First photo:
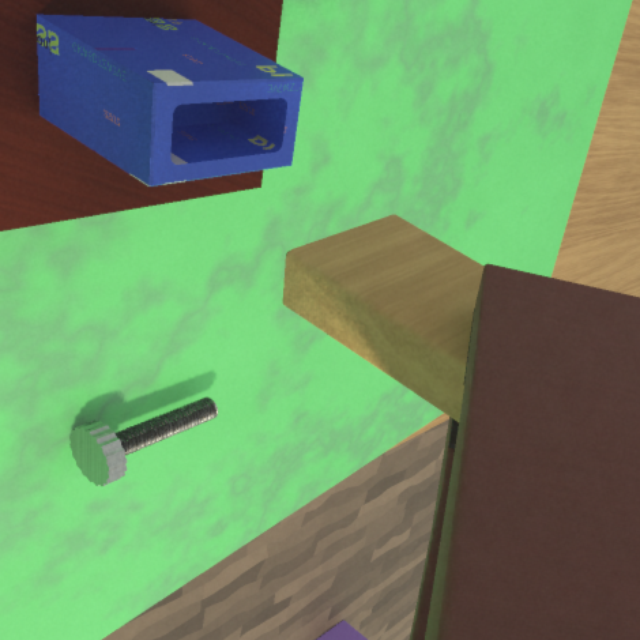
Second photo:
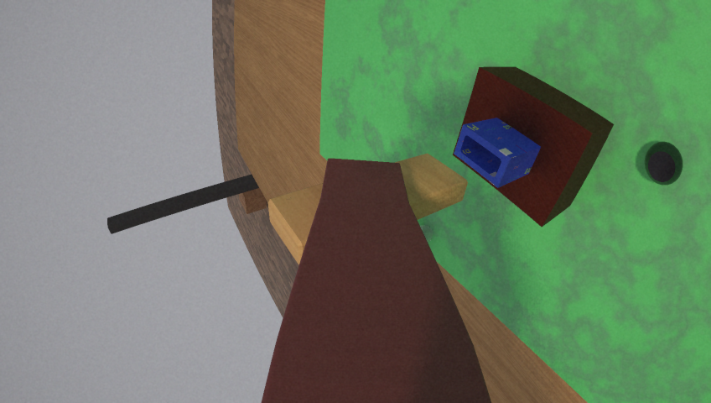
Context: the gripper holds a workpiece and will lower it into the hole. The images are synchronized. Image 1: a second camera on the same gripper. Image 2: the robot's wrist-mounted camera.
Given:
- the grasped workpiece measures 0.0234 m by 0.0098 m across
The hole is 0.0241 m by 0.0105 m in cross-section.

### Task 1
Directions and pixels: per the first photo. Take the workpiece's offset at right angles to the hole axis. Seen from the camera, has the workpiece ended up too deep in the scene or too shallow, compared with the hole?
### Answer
Too shallow

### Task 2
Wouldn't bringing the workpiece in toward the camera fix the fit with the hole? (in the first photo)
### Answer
No

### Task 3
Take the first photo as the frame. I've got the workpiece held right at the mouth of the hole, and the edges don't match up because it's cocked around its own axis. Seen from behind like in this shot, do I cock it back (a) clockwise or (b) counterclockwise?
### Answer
a

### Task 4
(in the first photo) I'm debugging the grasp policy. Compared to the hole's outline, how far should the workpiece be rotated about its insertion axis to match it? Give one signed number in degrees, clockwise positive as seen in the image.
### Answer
5°

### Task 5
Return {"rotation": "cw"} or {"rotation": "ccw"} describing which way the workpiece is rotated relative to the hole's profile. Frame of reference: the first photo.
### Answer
{"rotation": "ccw"}

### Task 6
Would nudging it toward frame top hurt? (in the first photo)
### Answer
No

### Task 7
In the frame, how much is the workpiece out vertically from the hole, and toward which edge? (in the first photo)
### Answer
8.6 mm, toward the bottom edge
